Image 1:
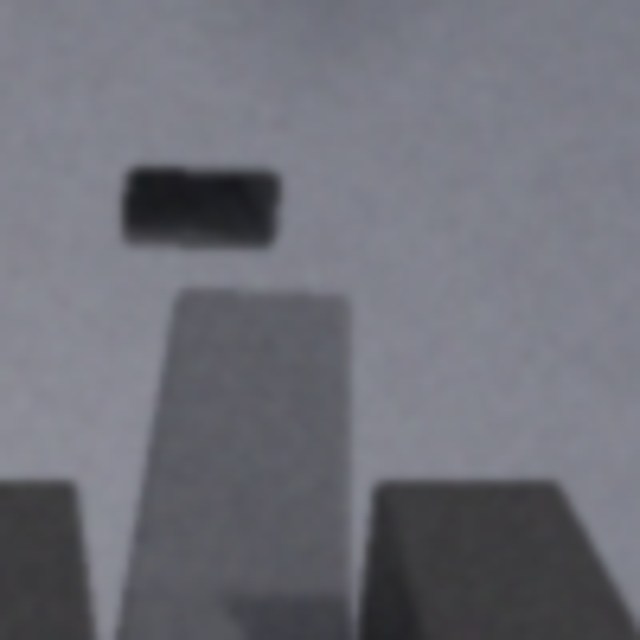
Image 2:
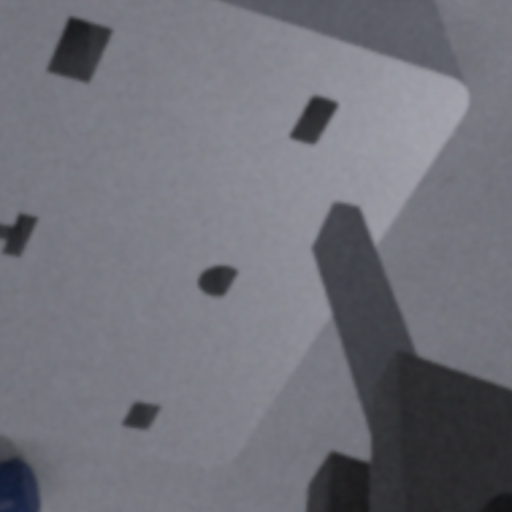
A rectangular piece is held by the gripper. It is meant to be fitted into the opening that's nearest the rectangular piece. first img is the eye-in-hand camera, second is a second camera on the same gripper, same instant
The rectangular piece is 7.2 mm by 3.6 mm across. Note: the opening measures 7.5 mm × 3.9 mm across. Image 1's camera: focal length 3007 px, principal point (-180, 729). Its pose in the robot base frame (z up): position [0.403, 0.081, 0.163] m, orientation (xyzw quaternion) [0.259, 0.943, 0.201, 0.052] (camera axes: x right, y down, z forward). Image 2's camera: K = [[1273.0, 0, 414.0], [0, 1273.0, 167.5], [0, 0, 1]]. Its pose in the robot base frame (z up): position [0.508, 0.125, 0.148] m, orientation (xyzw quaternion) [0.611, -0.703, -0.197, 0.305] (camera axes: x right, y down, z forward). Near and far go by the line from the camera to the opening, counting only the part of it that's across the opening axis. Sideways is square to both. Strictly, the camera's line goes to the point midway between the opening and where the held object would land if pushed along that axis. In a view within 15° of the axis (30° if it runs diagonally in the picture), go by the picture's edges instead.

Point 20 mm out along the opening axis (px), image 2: (336, 227)
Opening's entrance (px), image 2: (314, 120)
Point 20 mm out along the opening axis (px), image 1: (259, 327)
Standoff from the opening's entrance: 20.3 mm
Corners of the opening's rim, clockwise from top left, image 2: (313, 94), (340, 102), (315, 145), (287, 137)
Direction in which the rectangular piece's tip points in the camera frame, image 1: [0.16, -0.41, 0.90]
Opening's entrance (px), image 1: (200, 208)
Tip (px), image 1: (260, 332)
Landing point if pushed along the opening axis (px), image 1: (200, 211)

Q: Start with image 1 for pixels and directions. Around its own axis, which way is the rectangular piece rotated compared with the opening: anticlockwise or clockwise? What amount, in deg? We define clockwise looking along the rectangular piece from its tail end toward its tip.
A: 1.9 deg anticlockwise
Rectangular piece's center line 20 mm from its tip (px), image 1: (246, 498)
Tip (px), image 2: (336, 229)
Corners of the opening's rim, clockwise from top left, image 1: (125, 166), (283, 171), (275, 250), (119, 246)
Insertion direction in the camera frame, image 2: [-0.19, -0.65, 0.74]
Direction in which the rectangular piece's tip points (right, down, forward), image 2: [-0.25, -0.52, 0.82]

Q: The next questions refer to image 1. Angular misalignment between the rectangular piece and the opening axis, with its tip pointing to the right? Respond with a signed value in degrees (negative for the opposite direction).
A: 8.6
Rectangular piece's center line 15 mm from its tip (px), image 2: (363, 308)
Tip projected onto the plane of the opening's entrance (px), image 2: (313, 120)
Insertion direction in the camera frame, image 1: [-0.01, -0.41, 0.91]
